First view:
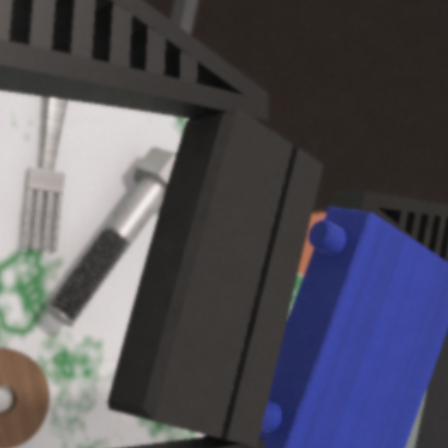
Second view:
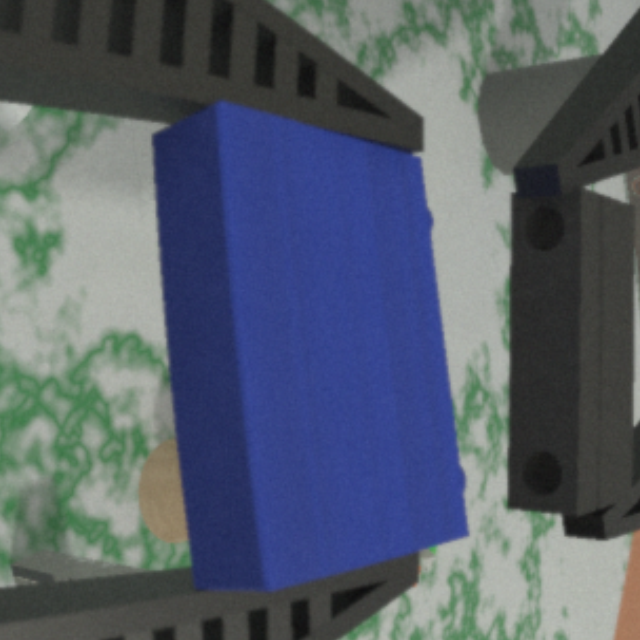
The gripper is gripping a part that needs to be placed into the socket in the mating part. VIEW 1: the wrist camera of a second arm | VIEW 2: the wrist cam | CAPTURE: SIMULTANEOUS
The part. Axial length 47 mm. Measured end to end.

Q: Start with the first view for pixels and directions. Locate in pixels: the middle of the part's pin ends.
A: [285, 321]
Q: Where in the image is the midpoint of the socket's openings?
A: [265, 299]
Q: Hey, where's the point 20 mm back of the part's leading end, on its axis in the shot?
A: [344, 346]
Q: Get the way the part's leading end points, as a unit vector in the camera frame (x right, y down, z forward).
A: [-0.66, -0.32, -0.68]
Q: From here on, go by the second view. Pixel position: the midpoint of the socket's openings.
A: [543, 350]
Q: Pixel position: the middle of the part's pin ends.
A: [434, 350]
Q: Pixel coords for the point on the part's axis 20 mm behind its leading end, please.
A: [350, 349]
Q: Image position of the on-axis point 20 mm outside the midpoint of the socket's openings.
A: [478, 350]
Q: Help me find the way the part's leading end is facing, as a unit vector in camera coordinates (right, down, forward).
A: [0.56, 0.01, 0.83]
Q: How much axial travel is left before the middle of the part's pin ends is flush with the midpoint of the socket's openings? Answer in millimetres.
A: 16 mm
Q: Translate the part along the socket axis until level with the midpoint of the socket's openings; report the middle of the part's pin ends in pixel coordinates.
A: [490, 350]
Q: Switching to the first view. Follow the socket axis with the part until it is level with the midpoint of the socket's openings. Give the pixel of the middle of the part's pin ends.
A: [228, 297]
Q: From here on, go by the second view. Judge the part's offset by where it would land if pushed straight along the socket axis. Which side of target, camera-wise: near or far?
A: Far.
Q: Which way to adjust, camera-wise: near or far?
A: Near.
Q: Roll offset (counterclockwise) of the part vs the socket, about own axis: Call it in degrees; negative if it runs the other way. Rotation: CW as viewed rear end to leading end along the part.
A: +9
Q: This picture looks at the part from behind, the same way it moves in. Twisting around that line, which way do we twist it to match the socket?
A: Clockwise.
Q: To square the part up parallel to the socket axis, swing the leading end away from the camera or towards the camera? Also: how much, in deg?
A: 0 degrees
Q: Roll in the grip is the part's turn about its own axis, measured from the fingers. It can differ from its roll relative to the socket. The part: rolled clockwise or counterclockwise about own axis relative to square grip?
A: Counterclockwise
